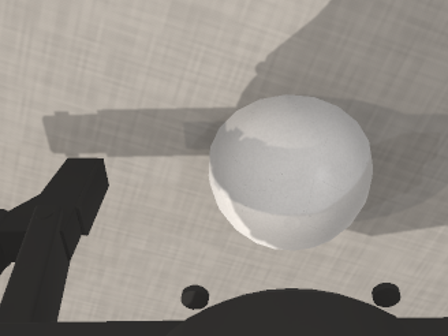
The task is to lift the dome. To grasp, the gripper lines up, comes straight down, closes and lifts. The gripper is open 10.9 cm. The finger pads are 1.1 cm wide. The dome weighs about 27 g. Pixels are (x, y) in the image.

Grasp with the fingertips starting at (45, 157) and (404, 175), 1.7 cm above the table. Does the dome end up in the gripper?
No
